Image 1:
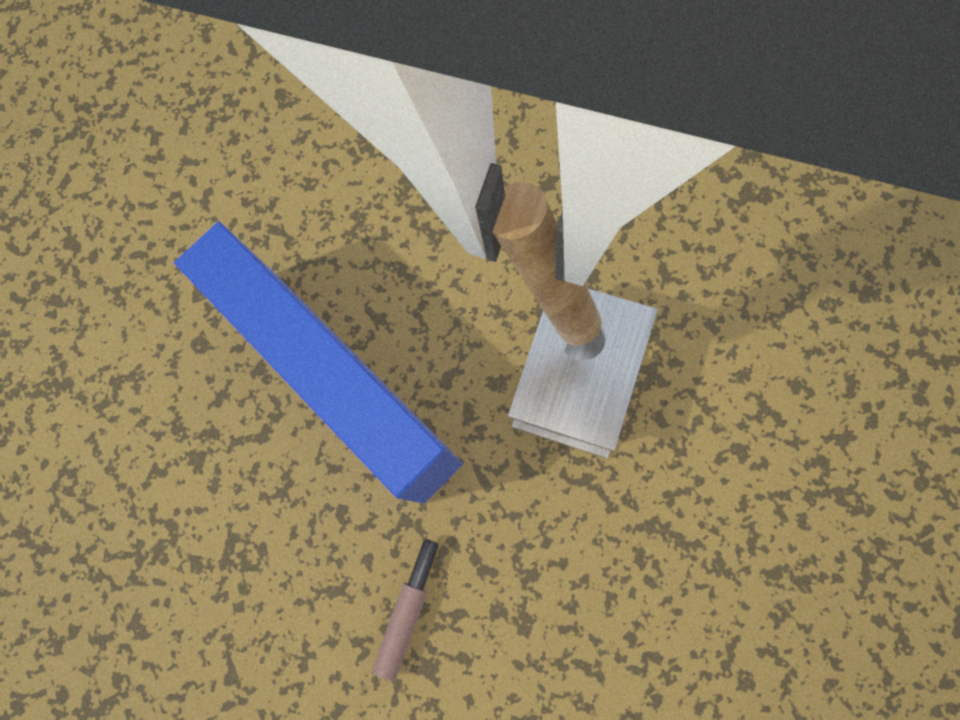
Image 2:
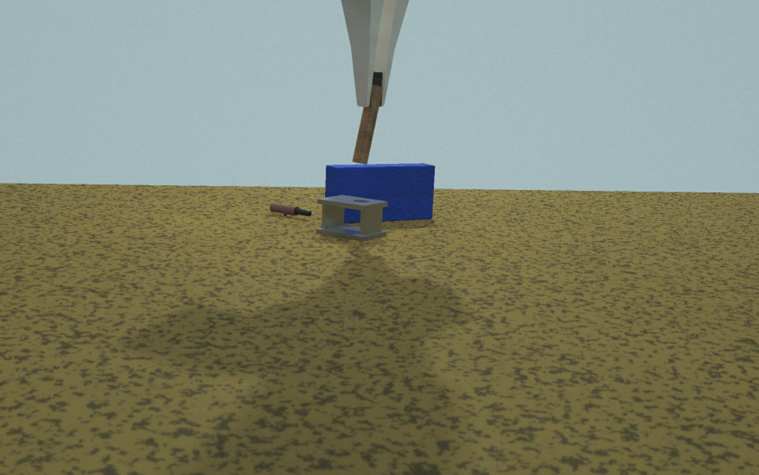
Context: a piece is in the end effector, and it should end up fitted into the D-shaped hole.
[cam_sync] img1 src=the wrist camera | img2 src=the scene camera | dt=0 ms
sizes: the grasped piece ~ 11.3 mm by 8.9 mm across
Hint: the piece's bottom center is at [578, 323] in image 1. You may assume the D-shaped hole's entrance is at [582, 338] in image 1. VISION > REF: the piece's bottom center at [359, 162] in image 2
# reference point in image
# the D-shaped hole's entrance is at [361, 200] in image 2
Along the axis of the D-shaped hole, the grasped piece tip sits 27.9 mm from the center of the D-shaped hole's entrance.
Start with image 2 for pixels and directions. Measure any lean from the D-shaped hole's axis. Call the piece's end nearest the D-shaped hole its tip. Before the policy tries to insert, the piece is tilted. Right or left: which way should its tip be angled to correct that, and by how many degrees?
Right, 10 degrees

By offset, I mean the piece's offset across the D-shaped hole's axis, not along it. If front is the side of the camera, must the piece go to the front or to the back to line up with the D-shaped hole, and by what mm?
To the front, 3.3 mm.

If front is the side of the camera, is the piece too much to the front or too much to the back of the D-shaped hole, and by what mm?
Too much to the back, 3.3 mm.

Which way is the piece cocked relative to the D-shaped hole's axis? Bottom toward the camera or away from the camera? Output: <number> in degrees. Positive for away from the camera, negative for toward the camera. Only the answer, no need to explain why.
-11

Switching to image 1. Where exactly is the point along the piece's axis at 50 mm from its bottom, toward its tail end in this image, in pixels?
[526, 230]

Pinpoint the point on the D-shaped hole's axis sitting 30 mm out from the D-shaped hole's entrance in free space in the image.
[588, 308]

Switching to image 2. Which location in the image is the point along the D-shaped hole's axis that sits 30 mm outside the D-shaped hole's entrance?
[363, 160]

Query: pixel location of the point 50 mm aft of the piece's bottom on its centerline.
[373, 96]

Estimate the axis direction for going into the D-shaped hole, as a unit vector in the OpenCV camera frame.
[-0.04, 0.98, 0.19]

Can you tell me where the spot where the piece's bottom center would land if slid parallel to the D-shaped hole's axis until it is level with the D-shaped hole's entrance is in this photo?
[358, 200]

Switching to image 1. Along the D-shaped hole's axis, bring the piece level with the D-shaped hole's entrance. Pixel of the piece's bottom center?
[574, 349]
